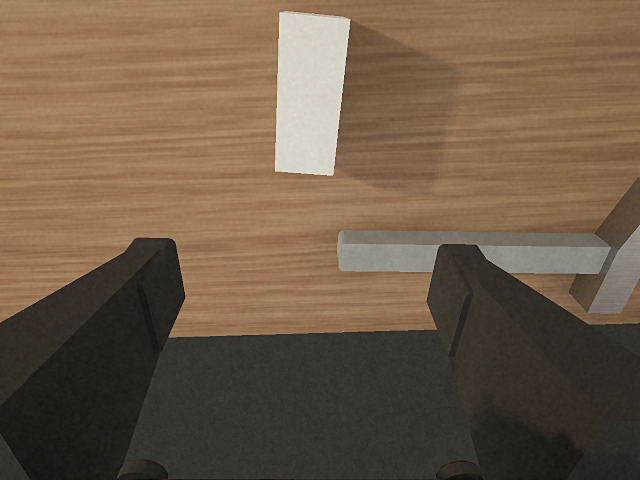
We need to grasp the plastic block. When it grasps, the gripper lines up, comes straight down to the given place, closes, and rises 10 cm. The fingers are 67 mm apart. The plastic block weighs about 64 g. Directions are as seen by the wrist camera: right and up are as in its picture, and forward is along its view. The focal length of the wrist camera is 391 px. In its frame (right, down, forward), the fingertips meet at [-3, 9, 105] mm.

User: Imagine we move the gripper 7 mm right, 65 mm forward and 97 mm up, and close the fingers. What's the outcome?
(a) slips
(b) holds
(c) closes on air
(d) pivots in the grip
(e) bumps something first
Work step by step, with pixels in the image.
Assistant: Open fingertips: [251, 33] and [405, 39]
Their height above the table: 21 mm
Way in: clear.
The fingers overlap it by 21 mm from their tips.
Width at the pads: 29 mm
Once gripped, the pads press on it head-on.
Weight: about 64 g
Center of mass: [309, 92], 26 mm horizontally from the middle of where it's gripped
The pads can hold that.
Answer: b
